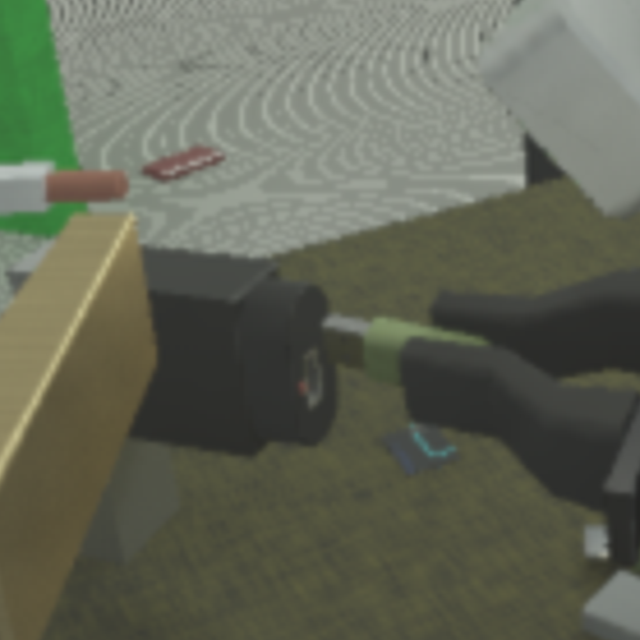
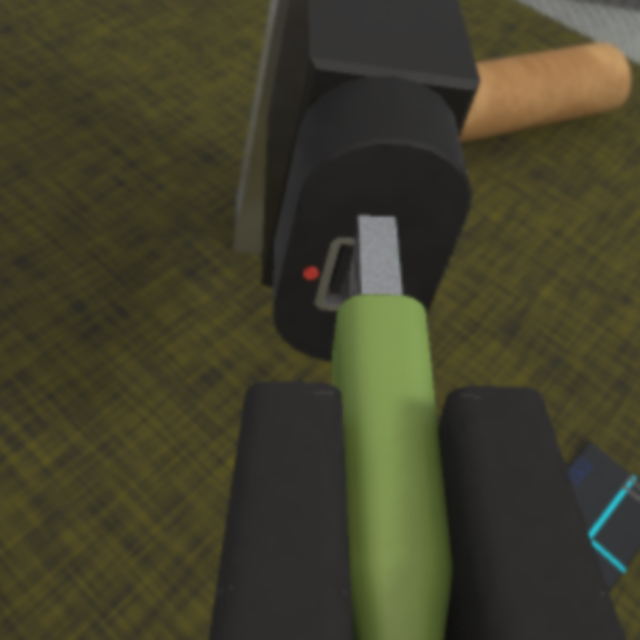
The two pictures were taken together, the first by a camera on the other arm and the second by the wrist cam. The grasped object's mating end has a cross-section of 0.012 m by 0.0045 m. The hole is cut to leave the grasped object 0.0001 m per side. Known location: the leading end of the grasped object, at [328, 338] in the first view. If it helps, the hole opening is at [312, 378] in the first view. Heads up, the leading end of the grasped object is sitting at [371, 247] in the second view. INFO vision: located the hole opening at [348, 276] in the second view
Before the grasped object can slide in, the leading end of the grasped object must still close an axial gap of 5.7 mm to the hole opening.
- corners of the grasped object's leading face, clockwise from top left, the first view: [329, 313], [334, 352], [326, 363], [321, 324]
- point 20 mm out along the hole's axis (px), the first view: [385, 388]
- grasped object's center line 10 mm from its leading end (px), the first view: [365, 346]
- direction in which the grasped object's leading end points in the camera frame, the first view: [-0.95, -0.17, 0.27]
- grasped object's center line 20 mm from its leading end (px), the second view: [380, 397]
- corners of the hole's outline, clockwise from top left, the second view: [340, 243], [375, 247], [356, 307], [323, 303]
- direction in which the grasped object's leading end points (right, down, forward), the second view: [0.02, -0.69, 0.72]
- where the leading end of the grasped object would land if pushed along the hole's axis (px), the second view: [368, 214]
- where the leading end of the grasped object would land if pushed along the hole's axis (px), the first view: [307, 335]

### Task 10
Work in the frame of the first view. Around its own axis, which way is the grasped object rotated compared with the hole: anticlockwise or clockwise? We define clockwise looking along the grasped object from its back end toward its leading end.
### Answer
anticlockwise

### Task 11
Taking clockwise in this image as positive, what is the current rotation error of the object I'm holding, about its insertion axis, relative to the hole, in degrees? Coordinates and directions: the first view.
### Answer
-8°

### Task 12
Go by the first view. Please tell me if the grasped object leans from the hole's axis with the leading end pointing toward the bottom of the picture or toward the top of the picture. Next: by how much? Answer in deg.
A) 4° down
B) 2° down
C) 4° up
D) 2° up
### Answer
C

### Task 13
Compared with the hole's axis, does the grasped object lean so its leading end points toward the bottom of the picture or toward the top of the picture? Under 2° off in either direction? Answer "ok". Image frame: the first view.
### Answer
up

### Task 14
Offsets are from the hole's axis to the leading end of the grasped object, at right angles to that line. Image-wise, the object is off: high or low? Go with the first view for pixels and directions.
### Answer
High

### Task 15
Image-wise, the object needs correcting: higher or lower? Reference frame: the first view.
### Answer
Lower

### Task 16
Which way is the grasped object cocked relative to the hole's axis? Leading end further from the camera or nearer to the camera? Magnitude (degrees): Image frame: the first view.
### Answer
nearer, 2°

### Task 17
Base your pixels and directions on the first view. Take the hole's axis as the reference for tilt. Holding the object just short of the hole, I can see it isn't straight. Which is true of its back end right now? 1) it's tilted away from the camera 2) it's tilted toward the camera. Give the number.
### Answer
1

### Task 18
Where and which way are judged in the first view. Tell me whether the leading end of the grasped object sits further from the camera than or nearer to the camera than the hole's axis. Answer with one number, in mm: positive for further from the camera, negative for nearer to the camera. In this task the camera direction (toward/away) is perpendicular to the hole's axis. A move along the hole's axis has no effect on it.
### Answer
-6

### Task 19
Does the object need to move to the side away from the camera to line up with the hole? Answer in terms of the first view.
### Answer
Yes
